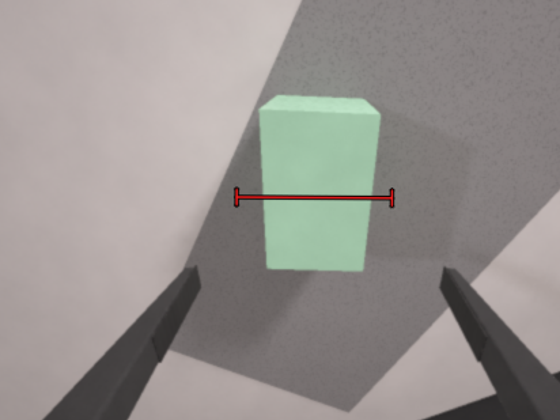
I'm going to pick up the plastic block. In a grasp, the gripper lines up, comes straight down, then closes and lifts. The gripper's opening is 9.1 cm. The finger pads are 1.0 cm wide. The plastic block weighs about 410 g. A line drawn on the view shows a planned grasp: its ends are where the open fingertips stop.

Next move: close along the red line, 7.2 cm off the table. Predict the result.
It's held firmly, and lifts cleanly.
